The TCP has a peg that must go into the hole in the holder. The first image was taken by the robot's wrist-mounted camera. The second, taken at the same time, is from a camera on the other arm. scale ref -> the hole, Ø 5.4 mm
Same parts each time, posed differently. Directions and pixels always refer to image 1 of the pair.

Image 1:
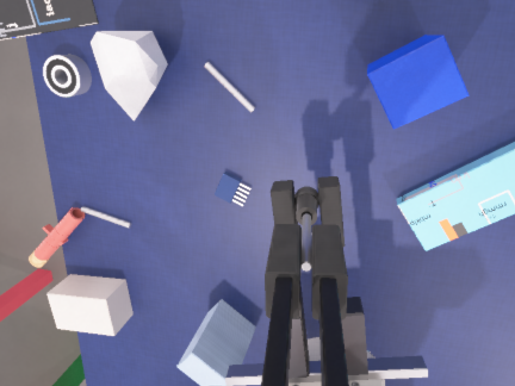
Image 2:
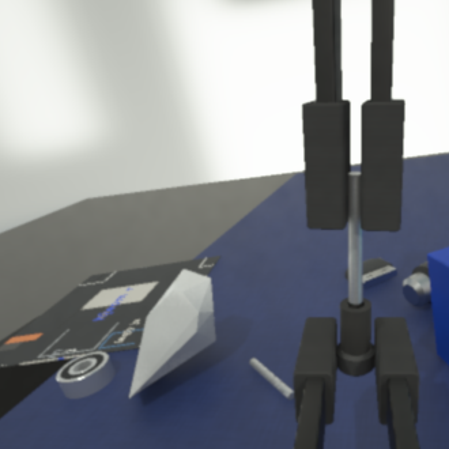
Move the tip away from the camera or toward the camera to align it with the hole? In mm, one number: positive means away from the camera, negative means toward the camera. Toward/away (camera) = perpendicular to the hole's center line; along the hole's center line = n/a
0.0
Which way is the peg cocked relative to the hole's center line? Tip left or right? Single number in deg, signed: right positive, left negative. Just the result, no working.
0.0
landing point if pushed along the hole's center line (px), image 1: (306, 216)
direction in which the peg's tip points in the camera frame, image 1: [0.04, -0.31, 0.95]

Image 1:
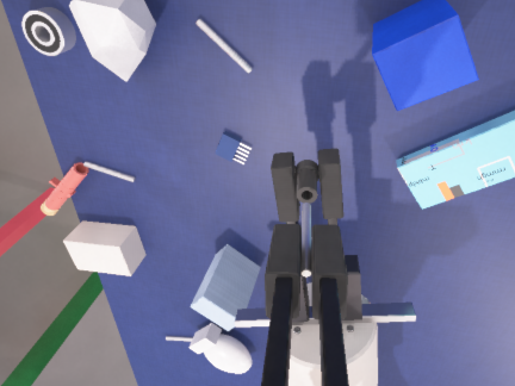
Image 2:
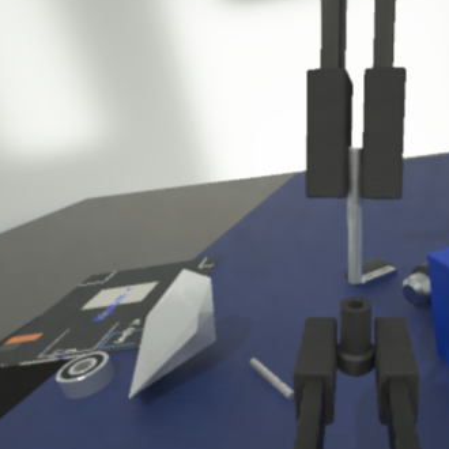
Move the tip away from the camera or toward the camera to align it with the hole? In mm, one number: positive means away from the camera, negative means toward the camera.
-0.1
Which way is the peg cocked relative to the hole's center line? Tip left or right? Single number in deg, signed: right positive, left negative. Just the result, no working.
-0.3
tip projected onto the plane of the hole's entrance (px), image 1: (306, 195)
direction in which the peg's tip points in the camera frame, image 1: [0.03, -0.53, 0.85]
